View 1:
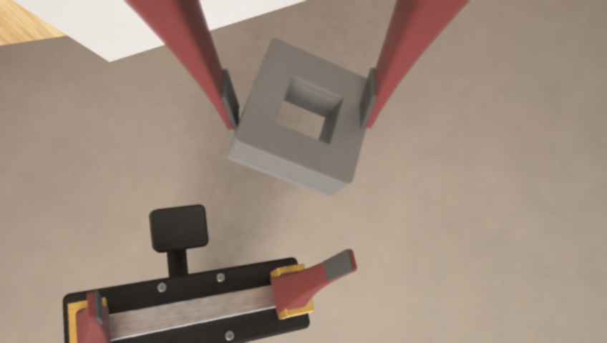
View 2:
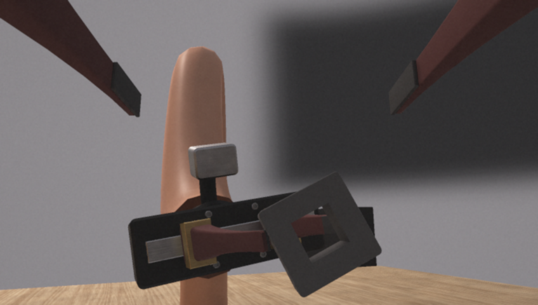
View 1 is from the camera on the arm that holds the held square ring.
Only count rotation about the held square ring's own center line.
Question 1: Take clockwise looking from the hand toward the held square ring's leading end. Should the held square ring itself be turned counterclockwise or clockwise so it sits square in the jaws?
counterclockwise
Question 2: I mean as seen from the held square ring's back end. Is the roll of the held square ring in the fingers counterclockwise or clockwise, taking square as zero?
clockwise
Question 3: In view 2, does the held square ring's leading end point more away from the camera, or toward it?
toward
